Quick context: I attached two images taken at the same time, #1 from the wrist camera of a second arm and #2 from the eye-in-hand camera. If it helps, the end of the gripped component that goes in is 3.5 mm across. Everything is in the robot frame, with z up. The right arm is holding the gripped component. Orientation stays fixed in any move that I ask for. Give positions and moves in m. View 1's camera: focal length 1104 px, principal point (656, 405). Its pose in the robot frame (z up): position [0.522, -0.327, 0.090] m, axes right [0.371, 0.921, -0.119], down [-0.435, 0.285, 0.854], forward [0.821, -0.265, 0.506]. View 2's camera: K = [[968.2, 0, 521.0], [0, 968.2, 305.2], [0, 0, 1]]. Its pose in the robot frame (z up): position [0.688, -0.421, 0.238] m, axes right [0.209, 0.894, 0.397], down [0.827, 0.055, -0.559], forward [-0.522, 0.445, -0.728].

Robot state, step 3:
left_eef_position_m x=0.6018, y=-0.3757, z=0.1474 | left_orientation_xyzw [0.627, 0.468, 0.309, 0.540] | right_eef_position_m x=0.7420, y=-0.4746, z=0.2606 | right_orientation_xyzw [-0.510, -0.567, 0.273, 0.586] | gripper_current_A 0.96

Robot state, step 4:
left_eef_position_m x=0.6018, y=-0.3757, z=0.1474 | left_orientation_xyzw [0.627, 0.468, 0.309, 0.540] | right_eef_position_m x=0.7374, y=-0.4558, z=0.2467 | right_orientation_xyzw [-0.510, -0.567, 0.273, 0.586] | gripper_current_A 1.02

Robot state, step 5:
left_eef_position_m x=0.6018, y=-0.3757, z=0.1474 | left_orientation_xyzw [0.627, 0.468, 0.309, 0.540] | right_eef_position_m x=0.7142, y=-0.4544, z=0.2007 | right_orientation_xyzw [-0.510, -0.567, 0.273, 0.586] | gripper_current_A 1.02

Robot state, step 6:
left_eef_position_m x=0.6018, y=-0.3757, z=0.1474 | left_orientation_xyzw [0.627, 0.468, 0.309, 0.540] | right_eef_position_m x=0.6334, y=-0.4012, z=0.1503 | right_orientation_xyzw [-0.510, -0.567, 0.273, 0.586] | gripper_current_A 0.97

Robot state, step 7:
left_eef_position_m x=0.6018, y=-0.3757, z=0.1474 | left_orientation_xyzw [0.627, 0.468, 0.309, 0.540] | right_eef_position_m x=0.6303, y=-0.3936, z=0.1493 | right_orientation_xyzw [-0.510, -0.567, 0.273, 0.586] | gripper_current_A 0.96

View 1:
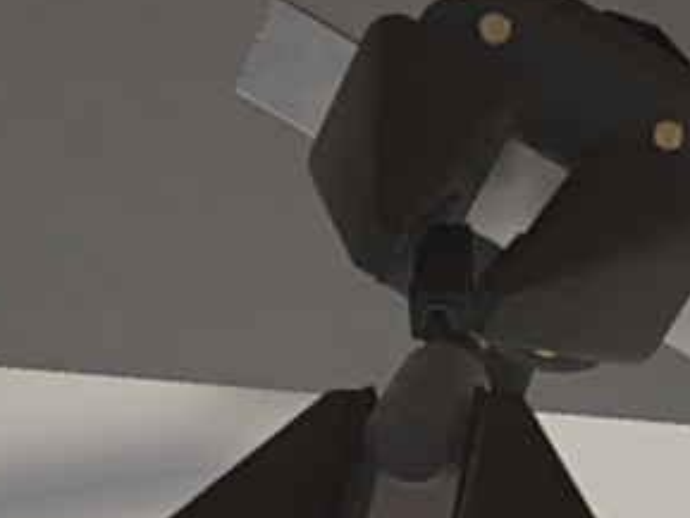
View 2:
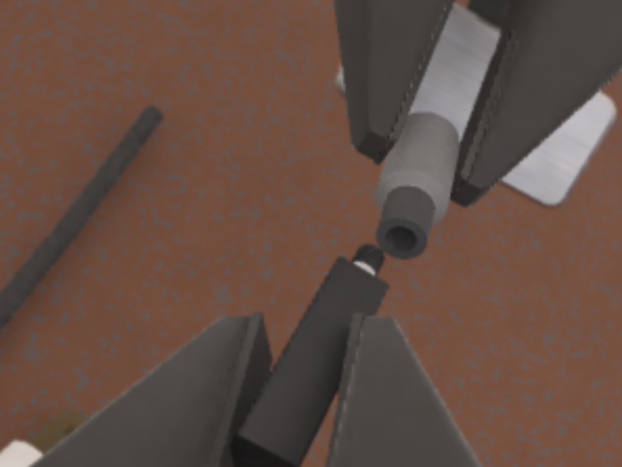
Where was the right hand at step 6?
x=0.6334, y=-0.4012, z=0.1503
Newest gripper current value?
0.96 A
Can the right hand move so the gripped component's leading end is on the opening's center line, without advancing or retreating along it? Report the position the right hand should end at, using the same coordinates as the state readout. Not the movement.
x=0.6311, y=-0.3909, z=0.1507
